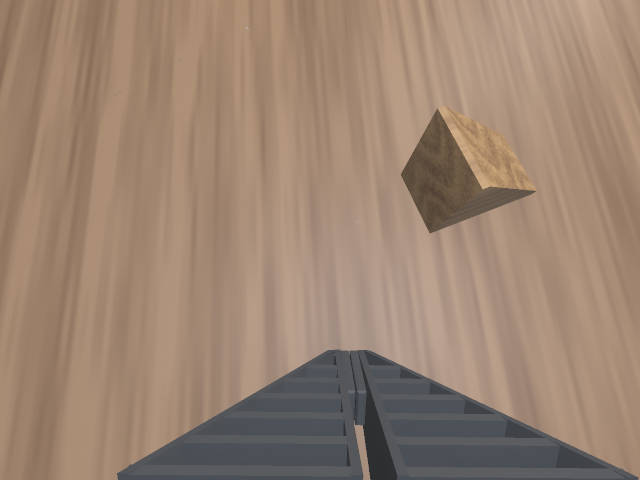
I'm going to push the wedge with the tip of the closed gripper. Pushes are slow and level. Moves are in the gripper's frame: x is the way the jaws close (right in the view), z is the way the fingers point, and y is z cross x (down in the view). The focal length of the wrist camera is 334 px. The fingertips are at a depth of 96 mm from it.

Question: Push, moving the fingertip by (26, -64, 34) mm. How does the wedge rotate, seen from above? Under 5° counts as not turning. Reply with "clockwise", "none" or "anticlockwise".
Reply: clockwise
